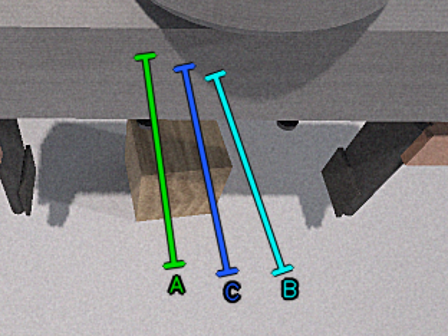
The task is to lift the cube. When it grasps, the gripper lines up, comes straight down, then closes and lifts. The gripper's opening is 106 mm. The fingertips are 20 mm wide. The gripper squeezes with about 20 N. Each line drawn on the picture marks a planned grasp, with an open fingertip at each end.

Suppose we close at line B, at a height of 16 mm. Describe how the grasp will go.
The fingers miss it, and close on air.
